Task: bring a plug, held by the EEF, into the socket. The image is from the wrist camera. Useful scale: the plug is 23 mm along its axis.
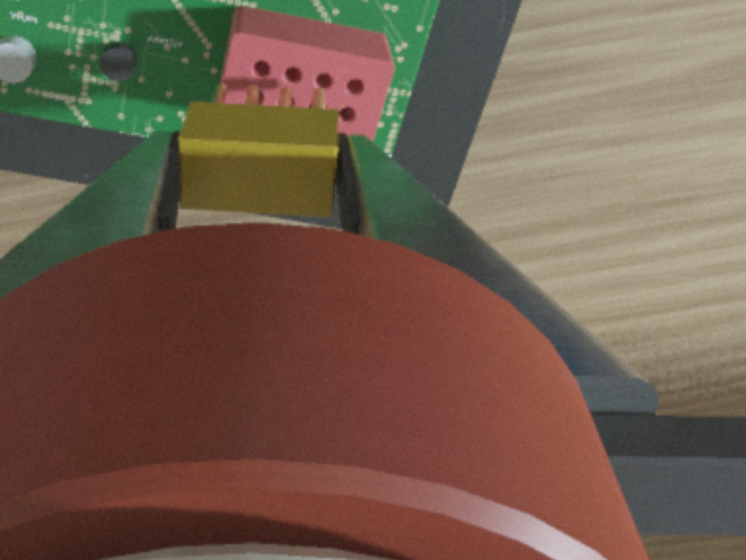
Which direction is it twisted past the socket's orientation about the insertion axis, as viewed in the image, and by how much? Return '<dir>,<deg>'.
counterclockwise,11

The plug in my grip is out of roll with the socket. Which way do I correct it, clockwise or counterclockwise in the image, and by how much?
Clockwise, by 11°.

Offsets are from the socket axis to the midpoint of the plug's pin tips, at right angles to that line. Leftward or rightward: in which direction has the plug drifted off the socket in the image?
Leftward

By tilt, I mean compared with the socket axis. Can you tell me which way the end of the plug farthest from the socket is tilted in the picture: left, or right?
Left

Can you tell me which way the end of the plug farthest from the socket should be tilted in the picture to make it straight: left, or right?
Right

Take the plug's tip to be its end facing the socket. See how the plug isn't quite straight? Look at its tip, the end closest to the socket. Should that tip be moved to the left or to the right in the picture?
Left
